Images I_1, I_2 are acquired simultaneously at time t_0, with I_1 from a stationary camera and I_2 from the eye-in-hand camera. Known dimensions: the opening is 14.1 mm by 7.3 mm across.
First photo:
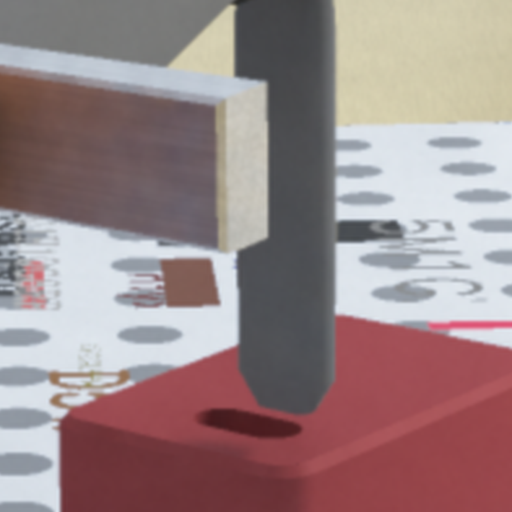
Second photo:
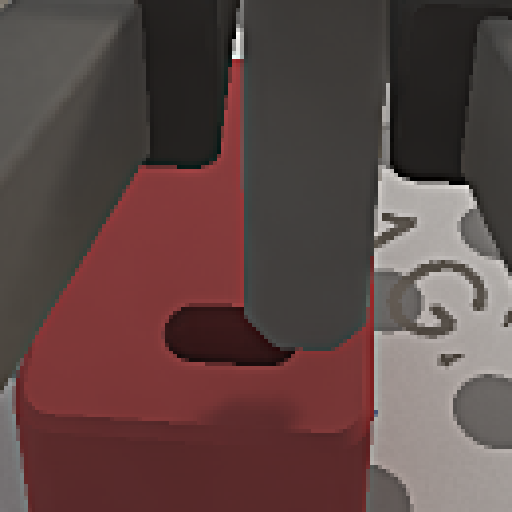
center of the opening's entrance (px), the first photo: (247, 423)
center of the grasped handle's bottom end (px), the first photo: (286, 406)
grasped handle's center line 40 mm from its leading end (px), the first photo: (284, 60)
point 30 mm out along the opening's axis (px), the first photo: (252, 170)
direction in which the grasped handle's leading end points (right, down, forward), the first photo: [0.08, 0.90, 0.44]
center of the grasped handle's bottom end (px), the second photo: (305, 335)
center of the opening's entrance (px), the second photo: (231, 334)
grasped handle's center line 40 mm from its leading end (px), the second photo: (316, 30)
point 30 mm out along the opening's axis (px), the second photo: (230, 115)
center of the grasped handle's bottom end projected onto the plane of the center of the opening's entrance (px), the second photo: (304, 363)
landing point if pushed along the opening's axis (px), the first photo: (285, 441)
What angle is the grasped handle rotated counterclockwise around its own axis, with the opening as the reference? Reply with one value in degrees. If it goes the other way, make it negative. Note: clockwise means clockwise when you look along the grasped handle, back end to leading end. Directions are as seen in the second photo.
0
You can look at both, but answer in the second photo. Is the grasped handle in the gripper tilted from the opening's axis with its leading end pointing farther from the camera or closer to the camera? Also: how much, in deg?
farther, 3 degrees
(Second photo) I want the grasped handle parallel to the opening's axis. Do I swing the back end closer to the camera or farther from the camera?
farther
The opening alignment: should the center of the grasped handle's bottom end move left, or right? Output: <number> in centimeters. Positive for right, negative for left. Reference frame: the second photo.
-0.74
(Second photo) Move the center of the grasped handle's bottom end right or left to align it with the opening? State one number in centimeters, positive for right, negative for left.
-0.74
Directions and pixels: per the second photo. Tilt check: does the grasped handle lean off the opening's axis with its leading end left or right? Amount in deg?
0 degrees
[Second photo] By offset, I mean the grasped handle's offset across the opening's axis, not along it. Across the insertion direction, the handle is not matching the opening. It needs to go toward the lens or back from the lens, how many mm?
Back from the lens, 3.3 mm.
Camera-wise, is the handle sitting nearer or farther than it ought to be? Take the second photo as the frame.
nearer
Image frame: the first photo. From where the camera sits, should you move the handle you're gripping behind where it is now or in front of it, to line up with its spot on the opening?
Behind
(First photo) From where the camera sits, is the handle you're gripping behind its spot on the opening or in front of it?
In front
